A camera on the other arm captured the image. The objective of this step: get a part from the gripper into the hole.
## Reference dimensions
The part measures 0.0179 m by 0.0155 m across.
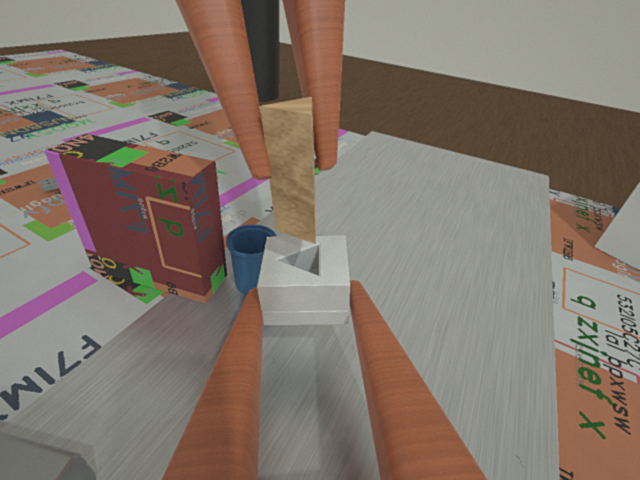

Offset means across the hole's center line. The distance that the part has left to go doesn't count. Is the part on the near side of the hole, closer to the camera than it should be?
Yes
